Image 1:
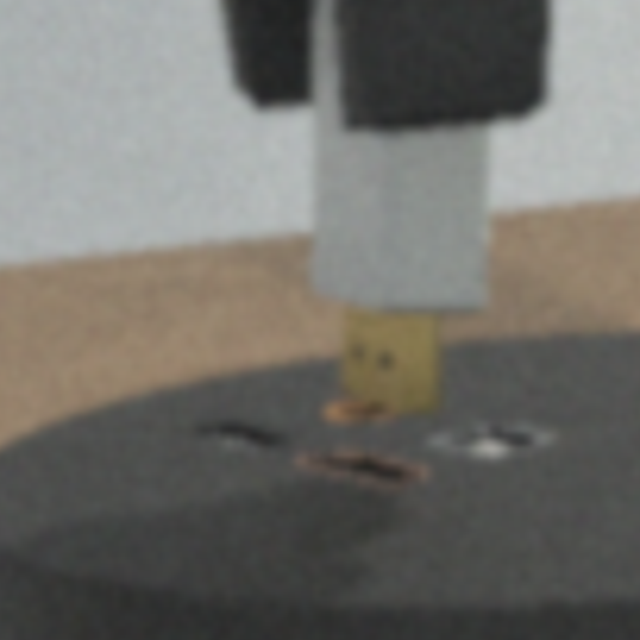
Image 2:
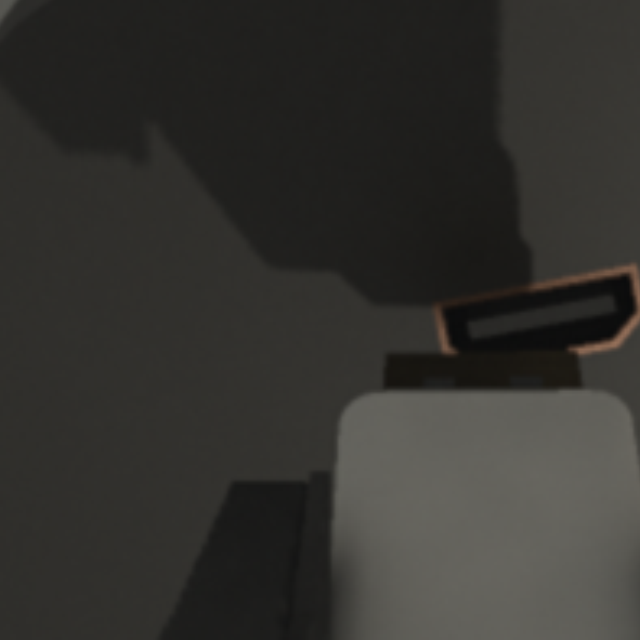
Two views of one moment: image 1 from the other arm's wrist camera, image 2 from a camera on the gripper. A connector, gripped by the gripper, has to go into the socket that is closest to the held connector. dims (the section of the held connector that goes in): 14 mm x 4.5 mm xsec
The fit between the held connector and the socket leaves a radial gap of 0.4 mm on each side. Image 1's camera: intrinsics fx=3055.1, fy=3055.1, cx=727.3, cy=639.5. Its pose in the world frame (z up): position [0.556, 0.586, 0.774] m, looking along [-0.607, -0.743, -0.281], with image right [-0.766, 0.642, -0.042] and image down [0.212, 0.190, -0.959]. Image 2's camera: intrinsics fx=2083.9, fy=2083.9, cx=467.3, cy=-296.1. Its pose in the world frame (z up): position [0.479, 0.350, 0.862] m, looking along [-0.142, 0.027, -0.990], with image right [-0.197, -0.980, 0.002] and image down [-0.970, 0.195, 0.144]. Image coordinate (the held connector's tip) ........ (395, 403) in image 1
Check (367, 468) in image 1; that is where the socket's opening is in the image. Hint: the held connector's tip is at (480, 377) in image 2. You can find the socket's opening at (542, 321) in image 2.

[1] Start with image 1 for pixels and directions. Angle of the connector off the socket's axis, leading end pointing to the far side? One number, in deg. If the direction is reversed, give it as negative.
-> -4
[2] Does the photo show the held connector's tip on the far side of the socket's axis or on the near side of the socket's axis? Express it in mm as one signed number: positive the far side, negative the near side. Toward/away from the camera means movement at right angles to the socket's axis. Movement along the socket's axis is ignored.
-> -3.9
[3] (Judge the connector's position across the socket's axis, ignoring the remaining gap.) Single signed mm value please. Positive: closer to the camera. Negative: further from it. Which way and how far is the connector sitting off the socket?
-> 3.9
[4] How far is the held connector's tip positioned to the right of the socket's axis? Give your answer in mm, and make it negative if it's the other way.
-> 2.9
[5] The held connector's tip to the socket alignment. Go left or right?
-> Left
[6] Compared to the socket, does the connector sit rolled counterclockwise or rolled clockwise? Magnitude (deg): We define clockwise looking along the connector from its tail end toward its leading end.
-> 12 degrees clockwise
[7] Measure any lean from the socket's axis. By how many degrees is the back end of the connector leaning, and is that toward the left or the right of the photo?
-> 5°, toward the right.
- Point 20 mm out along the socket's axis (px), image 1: (350, 247)
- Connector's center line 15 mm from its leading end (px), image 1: (398, 233)
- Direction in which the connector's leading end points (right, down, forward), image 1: [-0.04, 0.98, 0.21]
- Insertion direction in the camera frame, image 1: [0.04, 0.96, 0.28]
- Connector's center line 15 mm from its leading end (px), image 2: (488, 506)
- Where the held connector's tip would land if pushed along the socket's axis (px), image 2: (480, 337)
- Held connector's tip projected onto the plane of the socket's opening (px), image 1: (400, 475)
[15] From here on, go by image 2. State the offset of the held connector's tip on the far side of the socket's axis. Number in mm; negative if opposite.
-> 1.1
